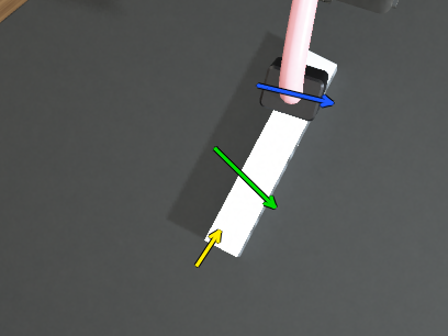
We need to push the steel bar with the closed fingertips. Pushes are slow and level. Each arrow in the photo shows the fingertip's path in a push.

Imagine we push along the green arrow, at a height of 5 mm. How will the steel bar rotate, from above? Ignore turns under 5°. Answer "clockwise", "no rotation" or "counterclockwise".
counterclockwise
